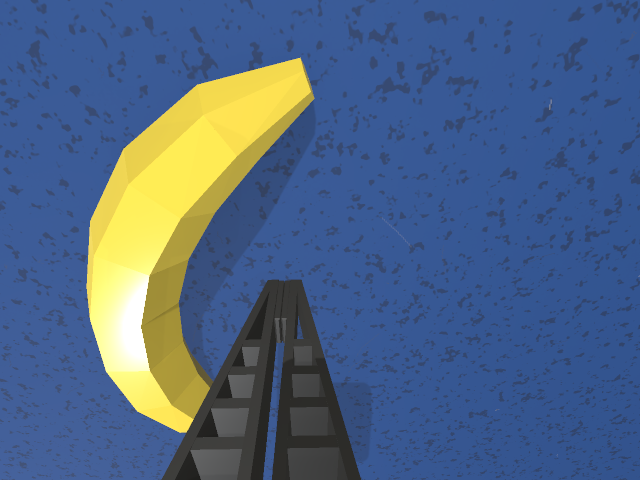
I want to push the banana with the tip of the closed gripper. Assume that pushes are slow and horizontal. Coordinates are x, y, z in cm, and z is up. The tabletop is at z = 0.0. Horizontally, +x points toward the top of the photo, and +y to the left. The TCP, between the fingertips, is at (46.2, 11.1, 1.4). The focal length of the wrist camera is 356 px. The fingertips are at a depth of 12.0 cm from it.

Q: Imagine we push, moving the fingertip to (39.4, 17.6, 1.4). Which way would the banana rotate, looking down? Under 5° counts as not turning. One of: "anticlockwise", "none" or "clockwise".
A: clockwise

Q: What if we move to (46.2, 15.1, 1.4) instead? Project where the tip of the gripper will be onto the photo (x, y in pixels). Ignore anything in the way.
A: (166, 292)

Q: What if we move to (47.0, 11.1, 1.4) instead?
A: (284, 273)

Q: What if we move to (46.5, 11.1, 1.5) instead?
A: (284, 285)

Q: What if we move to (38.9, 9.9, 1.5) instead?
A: (322, 419)
